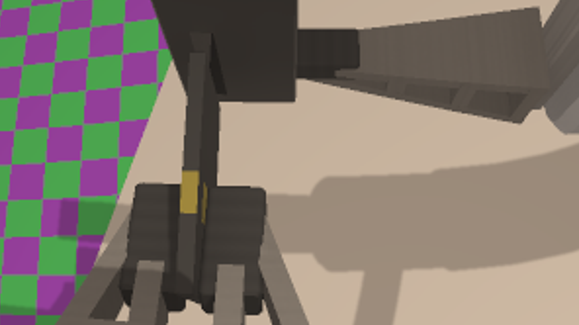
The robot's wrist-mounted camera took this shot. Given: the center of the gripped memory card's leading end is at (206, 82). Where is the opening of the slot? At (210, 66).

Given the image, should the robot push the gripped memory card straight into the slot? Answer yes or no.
Yes. It's lined up and straight, so push it straight in.
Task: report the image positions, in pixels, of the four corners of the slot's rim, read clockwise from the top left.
(189, 32), (213, 33), (227, 94), (207, 94)
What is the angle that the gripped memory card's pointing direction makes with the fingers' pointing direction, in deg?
22
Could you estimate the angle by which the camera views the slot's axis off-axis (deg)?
69
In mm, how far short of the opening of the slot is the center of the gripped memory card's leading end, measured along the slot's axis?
2 mm
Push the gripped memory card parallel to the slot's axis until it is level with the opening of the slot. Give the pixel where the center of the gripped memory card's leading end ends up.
(207, 67)
